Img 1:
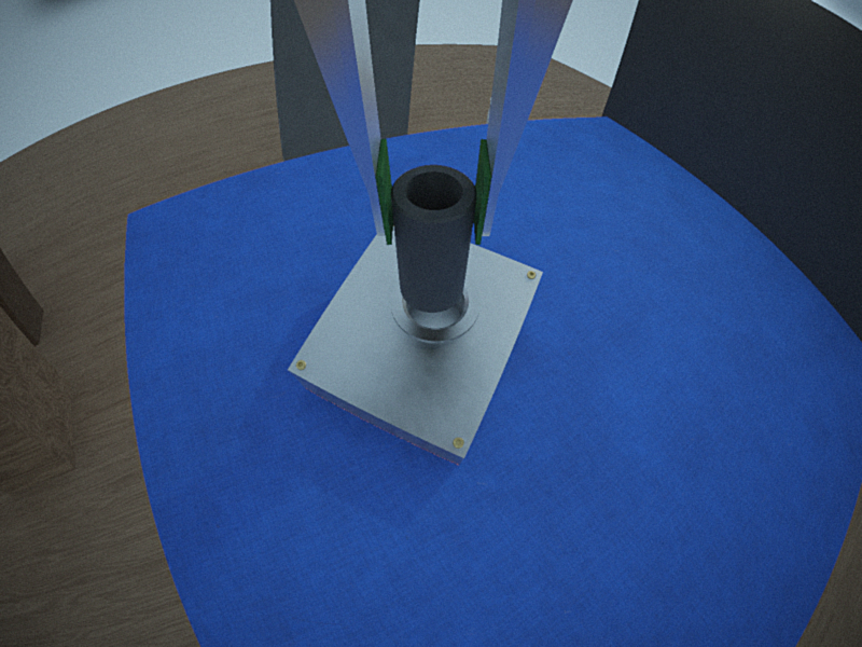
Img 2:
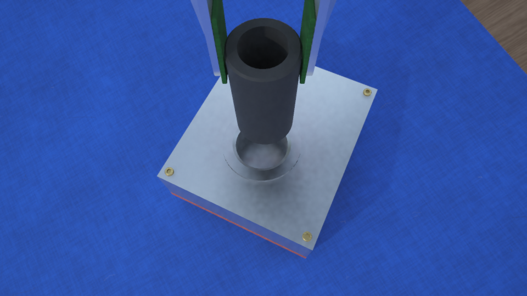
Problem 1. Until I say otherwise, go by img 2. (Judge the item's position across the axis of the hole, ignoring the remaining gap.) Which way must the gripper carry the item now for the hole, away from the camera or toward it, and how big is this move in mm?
Toward the camera, 4.4 mm.

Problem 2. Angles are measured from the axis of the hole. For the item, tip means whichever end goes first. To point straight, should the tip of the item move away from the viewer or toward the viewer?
toward

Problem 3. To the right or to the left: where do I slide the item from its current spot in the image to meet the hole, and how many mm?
To the left, 2.1 mm

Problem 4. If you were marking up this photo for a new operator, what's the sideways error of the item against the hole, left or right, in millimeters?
Right, 2.1 mm

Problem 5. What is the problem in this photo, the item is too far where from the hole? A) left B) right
B
